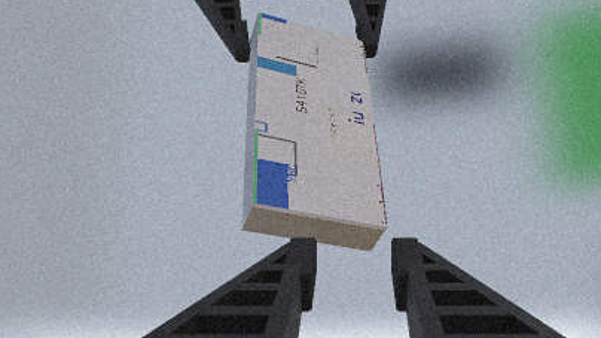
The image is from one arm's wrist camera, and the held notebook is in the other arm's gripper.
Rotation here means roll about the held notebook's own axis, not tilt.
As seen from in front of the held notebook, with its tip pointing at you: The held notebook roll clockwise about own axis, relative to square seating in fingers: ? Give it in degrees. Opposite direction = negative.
15
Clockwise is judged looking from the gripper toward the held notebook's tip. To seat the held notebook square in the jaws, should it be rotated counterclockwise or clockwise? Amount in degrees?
Clockwise, 15 degrees
